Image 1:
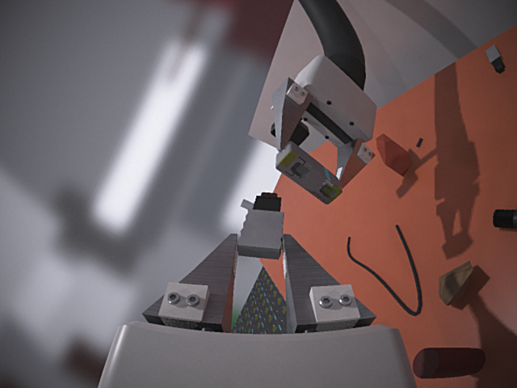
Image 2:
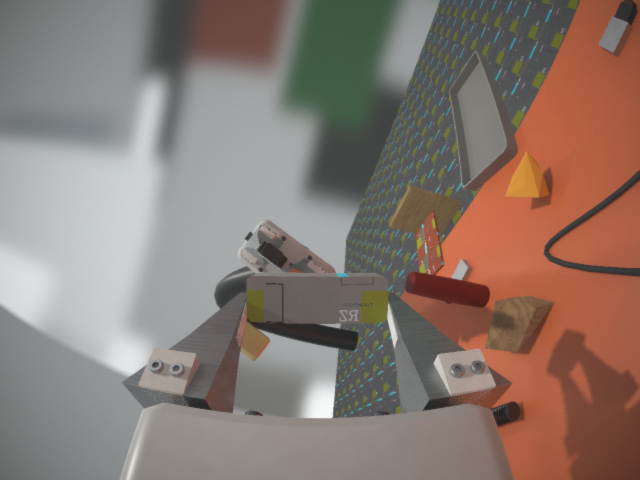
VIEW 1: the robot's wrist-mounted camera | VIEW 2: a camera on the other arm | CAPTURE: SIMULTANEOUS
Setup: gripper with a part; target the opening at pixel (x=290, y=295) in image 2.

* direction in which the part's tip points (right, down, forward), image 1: [0.13, -0.46, 0.88]
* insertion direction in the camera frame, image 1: [0.09, -0.60, 0.80]
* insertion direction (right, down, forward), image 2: [0.01, -0.03, -1.00]
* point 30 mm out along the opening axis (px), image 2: x=295, y=288
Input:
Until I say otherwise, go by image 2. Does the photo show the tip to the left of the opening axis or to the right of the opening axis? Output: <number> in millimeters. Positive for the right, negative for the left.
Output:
-14.3
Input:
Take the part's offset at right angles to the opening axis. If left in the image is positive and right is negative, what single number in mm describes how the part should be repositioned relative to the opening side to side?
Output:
-14.3 mm
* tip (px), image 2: x=272, y=253
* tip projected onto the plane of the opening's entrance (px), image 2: x=263, y=254
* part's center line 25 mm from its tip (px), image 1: x=265, y=214
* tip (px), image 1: x=269, y=197
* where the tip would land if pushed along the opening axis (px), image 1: x=271, y=177
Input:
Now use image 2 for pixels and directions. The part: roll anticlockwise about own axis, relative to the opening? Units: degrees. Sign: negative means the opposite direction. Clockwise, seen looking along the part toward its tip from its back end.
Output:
36
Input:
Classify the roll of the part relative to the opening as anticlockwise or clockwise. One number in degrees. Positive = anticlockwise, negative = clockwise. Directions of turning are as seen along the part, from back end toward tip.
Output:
36
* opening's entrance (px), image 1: x=300, y=170
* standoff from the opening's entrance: 28.0 mm
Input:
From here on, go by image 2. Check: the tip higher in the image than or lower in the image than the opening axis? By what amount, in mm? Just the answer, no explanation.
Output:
22.0 mm higher
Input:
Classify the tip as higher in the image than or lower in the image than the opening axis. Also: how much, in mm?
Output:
22.0 mm higher
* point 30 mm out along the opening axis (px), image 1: x=302, y=191
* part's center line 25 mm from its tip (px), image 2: x=273, y=256
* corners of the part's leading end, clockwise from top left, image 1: x=261, y=191, x=277, y=193, x=276, y=202, x=261, y=201
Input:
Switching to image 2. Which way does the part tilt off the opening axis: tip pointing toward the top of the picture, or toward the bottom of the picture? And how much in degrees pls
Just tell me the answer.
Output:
6 deg up
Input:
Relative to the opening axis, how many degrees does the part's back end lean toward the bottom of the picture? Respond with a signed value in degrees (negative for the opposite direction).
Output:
6
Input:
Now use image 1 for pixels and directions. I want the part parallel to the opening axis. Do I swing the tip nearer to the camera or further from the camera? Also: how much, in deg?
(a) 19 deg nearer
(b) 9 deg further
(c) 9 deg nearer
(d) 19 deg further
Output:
c
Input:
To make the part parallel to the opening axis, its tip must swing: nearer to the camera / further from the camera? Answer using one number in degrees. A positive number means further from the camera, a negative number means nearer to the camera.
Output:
-9
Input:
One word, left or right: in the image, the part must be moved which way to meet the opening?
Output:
right
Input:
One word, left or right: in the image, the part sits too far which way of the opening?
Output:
left
